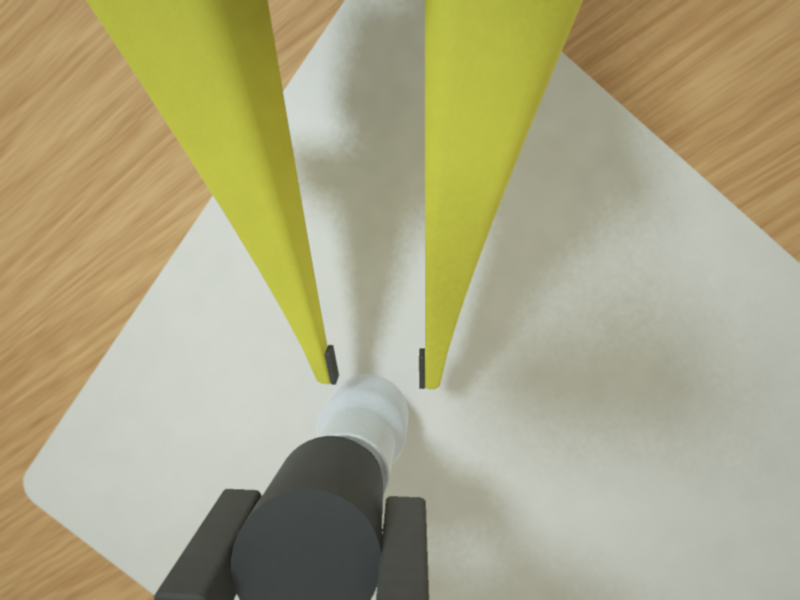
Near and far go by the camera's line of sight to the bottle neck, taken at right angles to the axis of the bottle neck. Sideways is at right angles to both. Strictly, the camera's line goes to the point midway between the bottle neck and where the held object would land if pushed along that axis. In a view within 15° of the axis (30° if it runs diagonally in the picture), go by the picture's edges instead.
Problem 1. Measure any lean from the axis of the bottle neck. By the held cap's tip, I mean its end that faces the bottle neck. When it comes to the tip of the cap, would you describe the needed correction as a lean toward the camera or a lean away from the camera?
Toward
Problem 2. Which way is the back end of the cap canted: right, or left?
It's canted right.
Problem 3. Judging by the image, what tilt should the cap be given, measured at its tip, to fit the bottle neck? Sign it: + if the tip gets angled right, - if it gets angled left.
2.9°
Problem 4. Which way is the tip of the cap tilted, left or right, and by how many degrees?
Left, 2.9 degrees
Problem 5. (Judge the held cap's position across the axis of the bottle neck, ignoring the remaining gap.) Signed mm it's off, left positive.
3 mm
